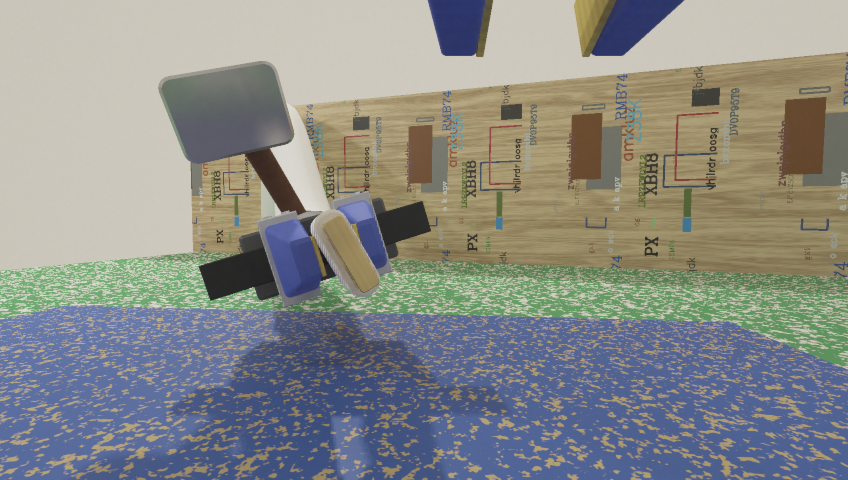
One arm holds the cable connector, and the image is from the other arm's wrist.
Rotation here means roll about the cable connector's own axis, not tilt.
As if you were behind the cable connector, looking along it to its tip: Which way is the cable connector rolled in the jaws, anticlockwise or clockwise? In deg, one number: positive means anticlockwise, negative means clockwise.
-13
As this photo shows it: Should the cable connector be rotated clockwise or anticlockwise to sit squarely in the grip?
Clockwise
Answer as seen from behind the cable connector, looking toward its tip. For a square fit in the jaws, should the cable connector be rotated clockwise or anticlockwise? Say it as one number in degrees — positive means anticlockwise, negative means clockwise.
+13
